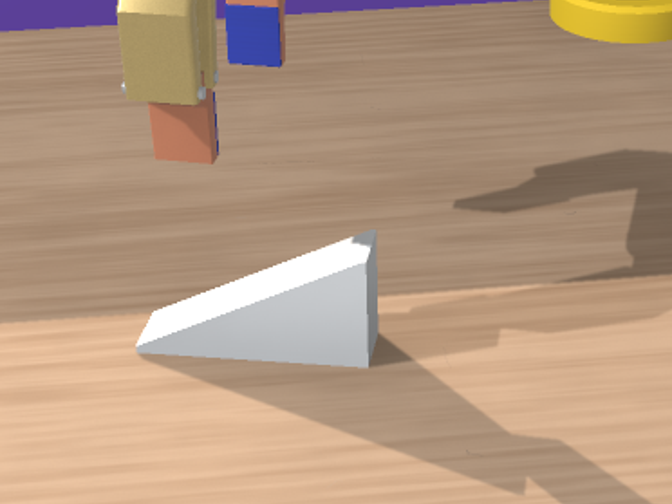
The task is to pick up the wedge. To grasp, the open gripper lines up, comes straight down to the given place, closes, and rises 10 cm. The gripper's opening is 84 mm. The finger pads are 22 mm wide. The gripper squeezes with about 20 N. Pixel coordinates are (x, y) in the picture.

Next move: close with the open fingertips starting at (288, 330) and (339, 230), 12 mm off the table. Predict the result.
A finger hits the wedge on the way in.
